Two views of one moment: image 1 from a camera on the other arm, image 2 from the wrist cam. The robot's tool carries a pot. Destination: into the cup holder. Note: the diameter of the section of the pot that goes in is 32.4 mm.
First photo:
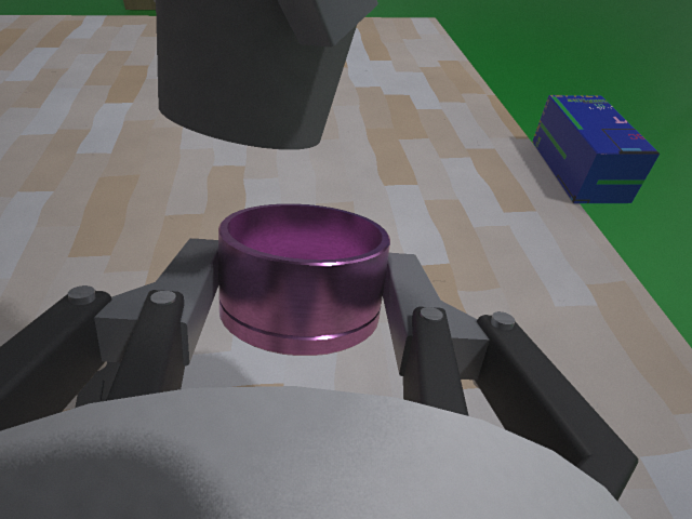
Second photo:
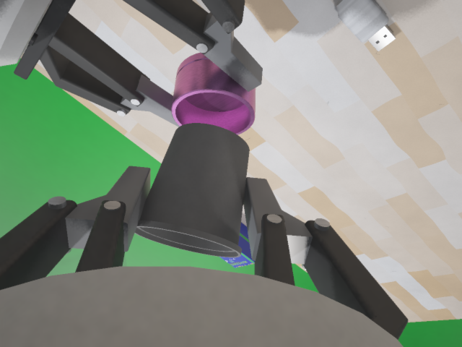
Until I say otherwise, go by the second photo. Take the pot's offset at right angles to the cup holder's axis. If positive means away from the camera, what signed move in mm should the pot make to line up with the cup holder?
+18.3 mm
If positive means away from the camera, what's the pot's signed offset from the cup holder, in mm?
-18.3 mm
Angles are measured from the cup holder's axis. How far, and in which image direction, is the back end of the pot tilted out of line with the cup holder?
9.2° to the left
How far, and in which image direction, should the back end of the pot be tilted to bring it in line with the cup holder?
9.2° to the right
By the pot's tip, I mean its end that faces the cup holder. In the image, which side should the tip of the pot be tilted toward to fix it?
Left
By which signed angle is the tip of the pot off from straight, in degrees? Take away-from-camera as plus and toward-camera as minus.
-3.0°
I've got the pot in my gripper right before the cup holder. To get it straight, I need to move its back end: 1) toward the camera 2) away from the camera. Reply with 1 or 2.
1
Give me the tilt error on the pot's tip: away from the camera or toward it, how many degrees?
Toward the camera, 3.0°
